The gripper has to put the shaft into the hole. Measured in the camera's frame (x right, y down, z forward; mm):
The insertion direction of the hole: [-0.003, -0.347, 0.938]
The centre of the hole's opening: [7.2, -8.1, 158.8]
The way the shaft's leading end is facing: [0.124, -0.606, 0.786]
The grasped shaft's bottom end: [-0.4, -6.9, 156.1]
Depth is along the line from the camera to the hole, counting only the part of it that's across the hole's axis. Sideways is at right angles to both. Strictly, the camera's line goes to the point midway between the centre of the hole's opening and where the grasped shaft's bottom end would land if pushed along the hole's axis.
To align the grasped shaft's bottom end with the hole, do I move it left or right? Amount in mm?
right, 7.6 mm

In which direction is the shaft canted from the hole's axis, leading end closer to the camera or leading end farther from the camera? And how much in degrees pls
closer, 16.7°

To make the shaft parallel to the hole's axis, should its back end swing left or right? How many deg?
right, 8.6°
